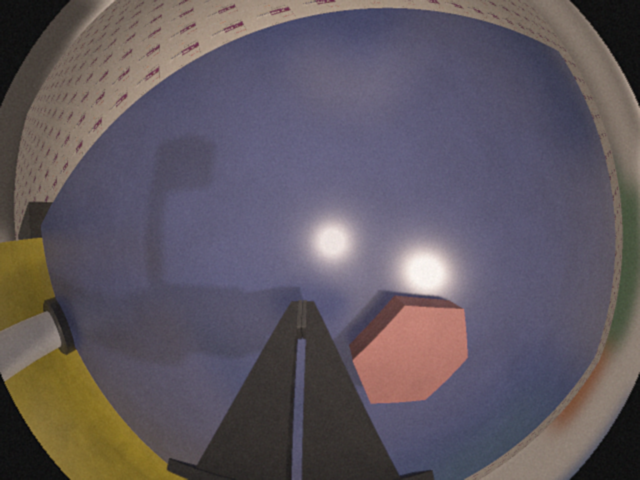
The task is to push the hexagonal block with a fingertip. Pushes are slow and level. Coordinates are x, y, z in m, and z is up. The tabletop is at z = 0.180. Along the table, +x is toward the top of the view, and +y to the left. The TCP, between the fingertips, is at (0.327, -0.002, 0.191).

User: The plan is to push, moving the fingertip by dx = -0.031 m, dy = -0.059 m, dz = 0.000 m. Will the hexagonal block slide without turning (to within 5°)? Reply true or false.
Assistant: true

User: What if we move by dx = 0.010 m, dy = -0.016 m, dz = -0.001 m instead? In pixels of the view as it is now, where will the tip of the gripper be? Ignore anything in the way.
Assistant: (331, 289)

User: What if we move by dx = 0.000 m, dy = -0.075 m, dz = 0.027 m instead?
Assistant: (450, 317)
